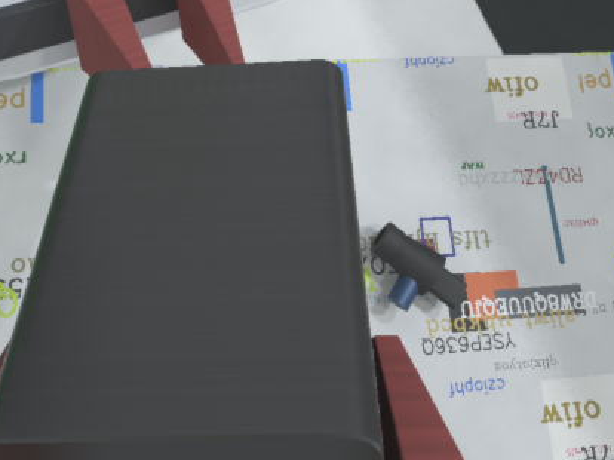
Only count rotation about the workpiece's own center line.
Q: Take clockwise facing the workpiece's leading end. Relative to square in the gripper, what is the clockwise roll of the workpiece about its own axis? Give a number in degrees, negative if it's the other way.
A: 5.6
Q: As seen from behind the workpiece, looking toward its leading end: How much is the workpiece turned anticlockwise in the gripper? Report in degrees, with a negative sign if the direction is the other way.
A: 5.6
